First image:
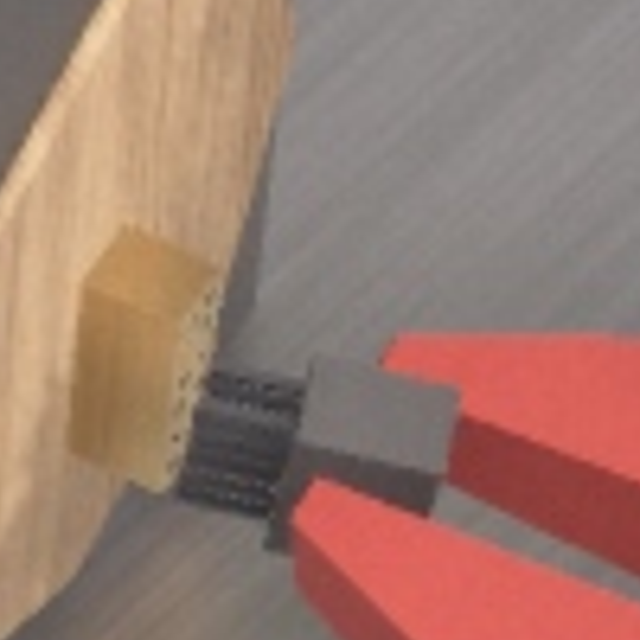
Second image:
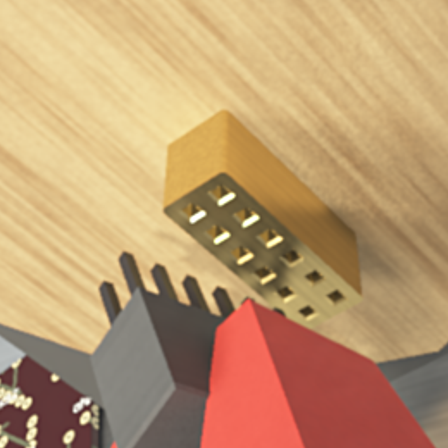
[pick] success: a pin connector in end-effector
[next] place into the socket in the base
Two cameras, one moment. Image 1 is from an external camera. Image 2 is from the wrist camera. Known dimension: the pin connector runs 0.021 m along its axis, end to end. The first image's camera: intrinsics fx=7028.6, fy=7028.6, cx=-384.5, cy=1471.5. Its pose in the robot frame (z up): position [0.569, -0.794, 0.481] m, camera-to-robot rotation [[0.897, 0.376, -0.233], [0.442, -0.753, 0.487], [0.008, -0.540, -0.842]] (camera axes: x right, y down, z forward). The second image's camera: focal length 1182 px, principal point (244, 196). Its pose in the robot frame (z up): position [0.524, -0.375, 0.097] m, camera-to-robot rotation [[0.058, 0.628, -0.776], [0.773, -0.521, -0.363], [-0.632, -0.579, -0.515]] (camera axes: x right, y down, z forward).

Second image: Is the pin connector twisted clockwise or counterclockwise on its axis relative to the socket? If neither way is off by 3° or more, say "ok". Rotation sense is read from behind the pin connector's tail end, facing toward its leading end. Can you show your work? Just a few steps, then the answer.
Across its leading end, its midline runs from (181, 317) to (206, 281)
Matched to the socket, that would run from (176, 315) to (211, 283)
So it's rolled about 15° counterclockwise
Final answer: counterclockwise

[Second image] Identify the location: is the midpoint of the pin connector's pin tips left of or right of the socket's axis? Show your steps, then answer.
Leading end at (193, 299), socket at (266, 256)
Gap along the axis ≈ 3.3 mm
Pushed straight in, it lands at (194, 274)
Its miss has a component of 70.8 px left
Scale that way ≈ 10.45 px/mm
Offset = 70.8 / 10.45 = 6.8 mm
Final answer: left

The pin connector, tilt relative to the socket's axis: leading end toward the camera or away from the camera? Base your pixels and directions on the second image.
away

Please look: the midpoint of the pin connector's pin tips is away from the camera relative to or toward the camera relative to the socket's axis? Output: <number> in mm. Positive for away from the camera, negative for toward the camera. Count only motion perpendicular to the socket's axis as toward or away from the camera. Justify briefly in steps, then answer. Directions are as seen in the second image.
The second image: leading end at (193, 299), socket at (266, 256)
The first image: leading end at (190, 430), socket at (191, 381)
Let g be the gap along the axis, d the offset away from the second image's camera, and s the offset to the right in the second image
s ≈ -6.8 mm
In the second image it looks 3.9 mm out along the axis: 0.7 g + 0.71 d + 0.03 s = 3.9
In the first image it looks 3.7 mm across the axis (down is positive): 0.98 d - 0.18 s = 3.7
Solving: g = 3.3 mm, d = 2.5 mm
Final answer: 2.5

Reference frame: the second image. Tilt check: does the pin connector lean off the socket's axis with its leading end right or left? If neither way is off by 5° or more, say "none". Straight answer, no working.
left

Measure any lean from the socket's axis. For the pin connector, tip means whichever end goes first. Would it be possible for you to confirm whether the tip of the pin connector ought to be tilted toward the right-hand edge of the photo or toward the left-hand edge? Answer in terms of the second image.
It ought to be tilted toward the right-hand edge.
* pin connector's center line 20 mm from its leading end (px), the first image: (426, 485)
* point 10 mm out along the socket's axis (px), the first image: (297, 428)
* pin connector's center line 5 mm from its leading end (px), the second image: (208, 332)
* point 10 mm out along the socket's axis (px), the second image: (267, 335)
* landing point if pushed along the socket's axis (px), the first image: (155, 415)
